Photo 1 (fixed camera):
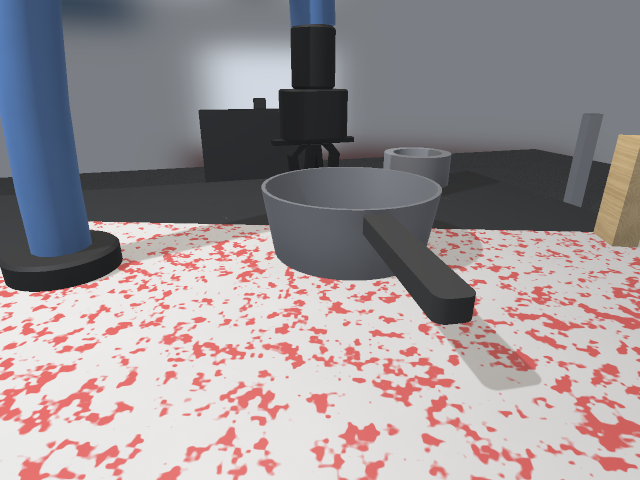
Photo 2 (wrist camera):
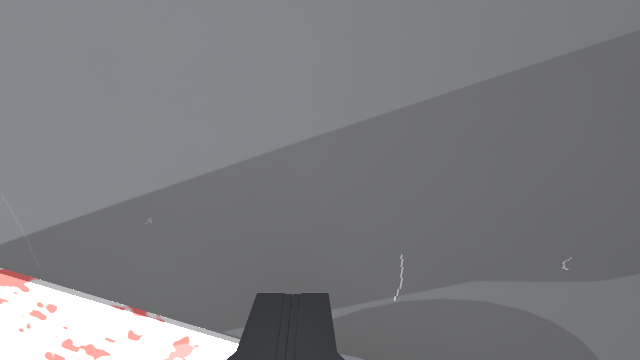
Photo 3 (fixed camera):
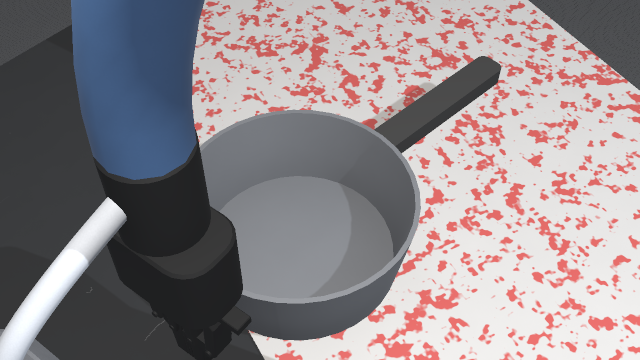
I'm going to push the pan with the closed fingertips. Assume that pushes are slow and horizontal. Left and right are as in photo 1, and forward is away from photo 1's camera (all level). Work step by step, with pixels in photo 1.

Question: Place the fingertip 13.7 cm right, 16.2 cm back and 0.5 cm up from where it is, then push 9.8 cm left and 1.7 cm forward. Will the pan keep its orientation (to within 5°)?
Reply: Center of mass: (351, 227)
Path: (474, 260) to (355, 251)
Looking along the push, its line passes 3.7 cm left of the center of mass.
Pushing on the left turns it clockwise.
Answer: No
